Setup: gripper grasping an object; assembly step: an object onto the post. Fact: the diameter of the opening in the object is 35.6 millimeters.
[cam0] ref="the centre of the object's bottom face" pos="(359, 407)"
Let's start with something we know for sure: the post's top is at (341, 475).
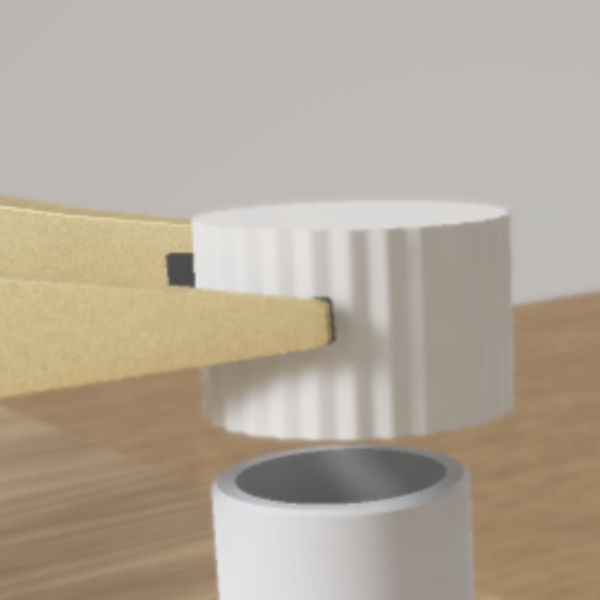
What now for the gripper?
Swing the object's tail end 2.2° toward the viewer, pivoting on its leading end. Move the object 2.8 mm to the left and 3.0 mm away from the viewer. Then slide it straight on.

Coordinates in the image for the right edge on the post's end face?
(464, 469)

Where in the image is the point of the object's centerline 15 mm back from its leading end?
(354, 291)

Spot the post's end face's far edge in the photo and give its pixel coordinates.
(340, 444)

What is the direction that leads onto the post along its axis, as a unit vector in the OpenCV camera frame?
[0.03, 0.96, 0.28]

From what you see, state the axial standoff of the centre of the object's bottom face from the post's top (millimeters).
9.6

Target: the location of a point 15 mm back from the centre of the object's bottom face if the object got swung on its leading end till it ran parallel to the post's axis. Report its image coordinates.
(353, 292)

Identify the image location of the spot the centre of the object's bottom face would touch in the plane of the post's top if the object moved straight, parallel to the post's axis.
(362, 480)
